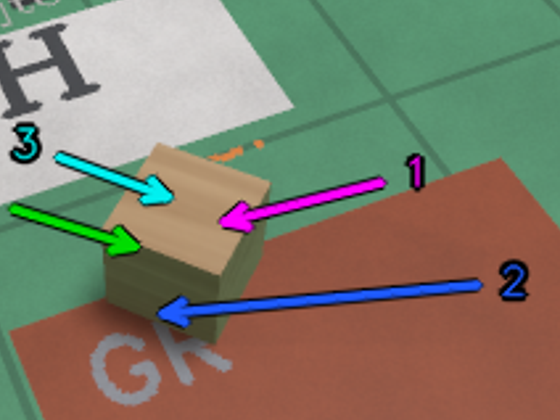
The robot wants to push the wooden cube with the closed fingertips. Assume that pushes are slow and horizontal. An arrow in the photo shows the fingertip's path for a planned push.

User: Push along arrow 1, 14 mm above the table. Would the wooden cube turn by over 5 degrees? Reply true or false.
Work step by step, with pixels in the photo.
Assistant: The push goes from (380, 182) to (225, 222).
In the photo, it goes mostly left.
The center of mass is at (186, 244). Projected to the push's height, it's at (186, 234).
The push's line passes through the center of mass.
Pushing left, through the center of mass, slides it with almost no turn.
Answer: false
